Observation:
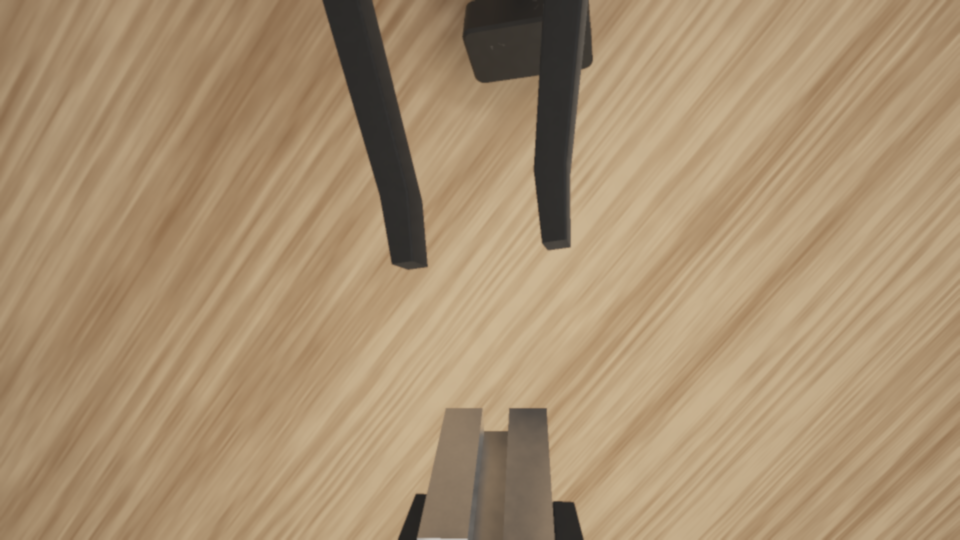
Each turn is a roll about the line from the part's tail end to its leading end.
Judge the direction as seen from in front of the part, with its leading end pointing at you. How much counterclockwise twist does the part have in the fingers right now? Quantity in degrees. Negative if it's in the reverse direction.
-3
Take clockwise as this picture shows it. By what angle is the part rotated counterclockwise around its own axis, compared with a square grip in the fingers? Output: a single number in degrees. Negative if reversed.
+3
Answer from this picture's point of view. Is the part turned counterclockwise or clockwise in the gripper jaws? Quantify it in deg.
Counterclockwise, 3°
